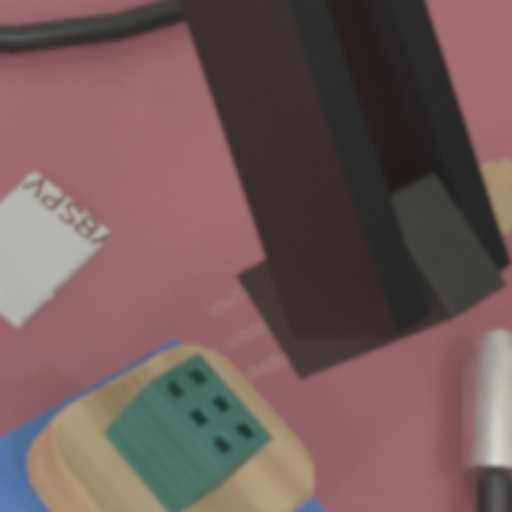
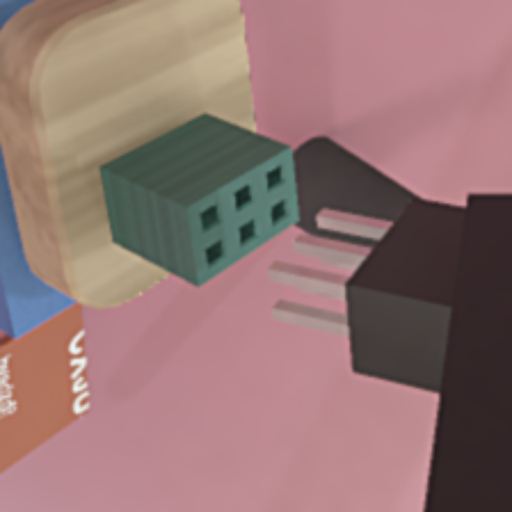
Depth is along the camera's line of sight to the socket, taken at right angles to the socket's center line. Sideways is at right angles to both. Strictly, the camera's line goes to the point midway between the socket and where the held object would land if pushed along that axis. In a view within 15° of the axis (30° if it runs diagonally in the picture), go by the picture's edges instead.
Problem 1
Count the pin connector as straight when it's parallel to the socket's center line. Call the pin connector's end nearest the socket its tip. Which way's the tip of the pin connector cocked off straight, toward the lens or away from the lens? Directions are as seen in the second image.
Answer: Toward

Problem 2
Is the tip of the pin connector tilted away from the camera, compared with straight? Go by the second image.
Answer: No

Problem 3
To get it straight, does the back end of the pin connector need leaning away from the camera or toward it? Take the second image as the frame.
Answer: Toward the camera

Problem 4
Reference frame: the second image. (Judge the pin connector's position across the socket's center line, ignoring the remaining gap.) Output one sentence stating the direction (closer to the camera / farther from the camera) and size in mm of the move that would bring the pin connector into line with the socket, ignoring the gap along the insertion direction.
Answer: Move it 4 mm farther from the camera.

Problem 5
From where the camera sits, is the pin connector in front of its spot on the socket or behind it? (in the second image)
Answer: in front

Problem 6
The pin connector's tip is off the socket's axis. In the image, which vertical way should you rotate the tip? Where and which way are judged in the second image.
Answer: Up

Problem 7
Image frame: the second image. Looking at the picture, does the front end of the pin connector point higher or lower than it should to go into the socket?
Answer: lower

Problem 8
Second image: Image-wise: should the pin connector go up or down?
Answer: Up
